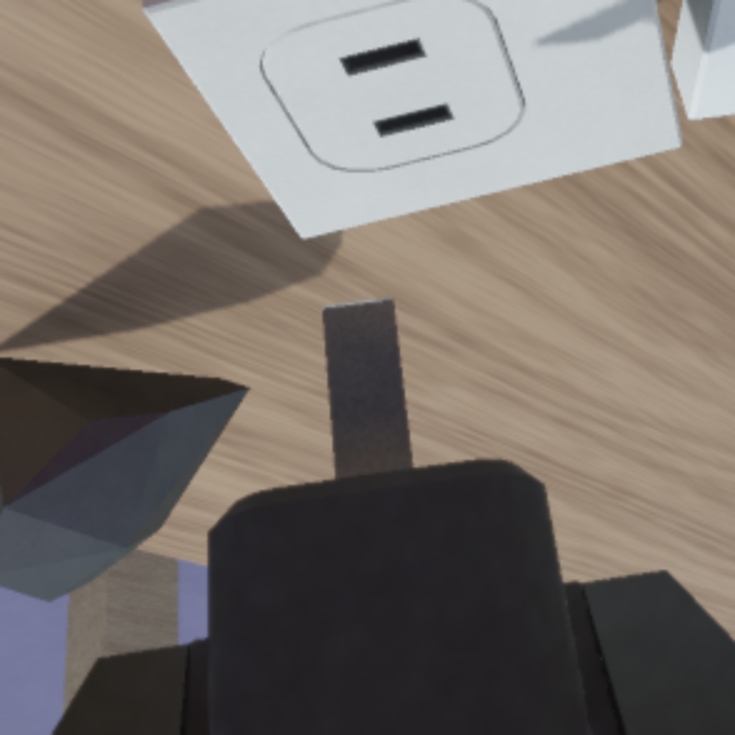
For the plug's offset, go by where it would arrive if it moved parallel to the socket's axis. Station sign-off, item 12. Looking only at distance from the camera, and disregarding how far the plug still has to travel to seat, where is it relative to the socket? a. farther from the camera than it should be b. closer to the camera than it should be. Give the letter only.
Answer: a
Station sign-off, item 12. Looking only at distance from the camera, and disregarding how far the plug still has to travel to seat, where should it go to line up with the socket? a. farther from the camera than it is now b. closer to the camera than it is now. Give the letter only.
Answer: b
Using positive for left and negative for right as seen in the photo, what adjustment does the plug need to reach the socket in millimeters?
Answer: -6.5 mm
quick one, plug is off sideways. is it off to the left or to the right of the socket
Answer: to the left
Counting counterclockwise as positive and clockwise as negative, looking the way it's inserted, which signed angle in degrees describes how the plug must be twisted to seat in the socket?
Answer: 13°
